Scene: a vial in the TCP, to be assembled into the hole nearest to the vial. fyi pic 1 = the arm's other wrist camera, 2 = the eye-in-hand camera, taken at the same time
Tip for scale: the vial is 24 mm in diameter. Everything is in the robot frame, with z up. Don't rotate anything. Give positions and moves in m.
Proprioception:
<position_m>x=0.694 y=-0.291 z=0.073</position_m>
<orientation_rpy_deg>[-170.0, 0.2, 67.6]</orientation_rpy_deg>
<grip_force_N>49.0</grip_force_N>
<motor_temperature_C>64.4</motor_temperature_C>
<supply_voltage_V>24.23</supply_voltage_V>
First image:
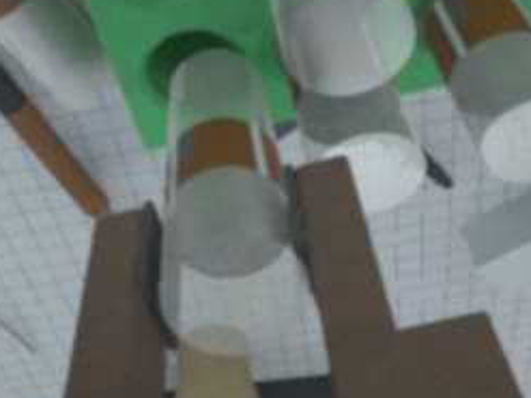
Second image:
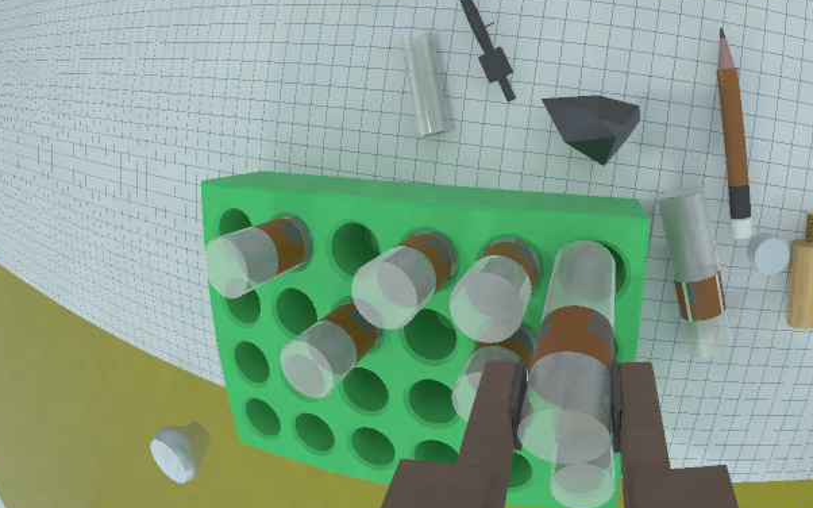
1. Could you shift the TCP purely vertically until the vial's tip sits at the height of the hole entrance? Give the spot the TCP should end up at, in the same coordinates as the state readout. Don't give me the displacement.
x=0.694 y=-0.291 z=0.070
